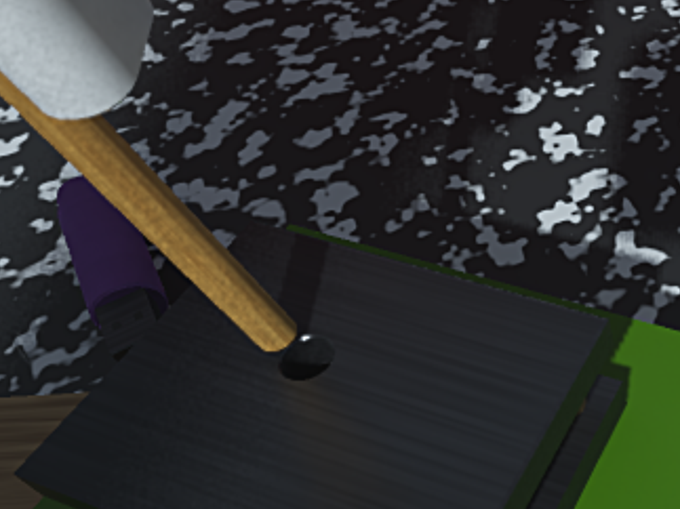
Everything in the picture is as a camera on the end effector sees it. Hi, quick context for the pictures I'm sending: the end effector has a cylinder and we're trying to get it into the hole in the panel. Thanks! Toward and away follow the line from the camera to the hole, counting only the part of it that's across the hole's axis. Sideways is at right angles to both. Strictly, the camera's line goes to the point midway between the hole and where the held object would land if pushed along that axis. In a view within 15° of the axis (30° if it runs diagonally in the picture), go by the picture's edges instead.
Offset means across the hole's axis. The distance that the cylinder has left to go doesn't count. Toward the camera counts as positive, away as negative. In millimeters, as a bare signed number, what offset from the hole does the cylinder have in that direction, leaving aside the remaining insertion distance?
-4

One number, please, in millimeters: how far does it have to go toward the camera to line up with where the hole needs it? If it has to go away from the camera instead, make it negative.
+4 mm

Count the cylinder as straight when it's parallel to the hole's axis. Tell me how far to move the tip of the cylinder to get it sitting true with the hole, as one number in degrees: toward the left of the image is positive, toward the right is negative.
6°

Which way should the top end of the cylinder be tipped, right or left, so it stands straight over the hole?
It should be tipped right.

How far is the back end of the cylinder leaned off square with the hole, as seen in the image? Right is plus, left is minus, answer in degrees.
-6°

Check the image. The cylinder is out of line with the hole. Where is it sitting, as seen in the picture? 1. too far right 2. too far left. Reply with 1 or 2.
2

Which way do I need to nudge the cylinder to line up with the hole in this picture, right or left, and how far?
Right, 1 mm

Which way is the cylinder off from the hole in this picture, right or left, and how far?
Left, 1 mm
